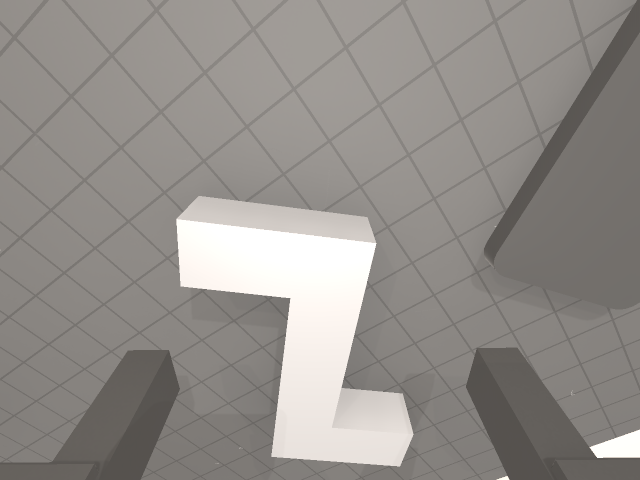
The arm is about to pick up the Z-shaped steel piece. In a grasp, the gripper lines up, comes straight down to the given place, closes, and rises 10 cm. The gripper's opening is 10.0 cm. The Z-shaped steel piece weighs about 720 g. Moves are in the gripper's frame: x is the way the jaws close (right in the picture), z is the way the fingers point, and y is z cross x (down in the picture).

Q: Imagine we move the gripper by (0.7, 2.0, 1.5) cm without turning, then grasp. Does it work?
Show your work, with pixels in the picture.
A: Open fingertips: (217, 374) and (462, 372)
Their height above the table: 1.4 cm
Way in: clear.
The fingers overlap it by 0.6 cm from their tips.
Width at the pads: 2.3 cm
Once gripped, the pads press on it head-on.
Weight: about 720 g
Center of mass: (313, 350), 0.8 cm horizontally from the middle of where it's gripped
The pads can hold that.
Answer: Yes.

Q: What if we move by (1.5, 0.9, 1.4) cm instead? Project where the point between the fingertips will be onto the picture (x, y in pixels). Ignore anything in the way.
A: (361, 355)

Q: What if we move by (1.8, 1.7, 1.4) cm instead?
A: (366, 368)

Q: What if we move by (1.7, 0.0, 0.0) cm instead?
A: (371, 366)
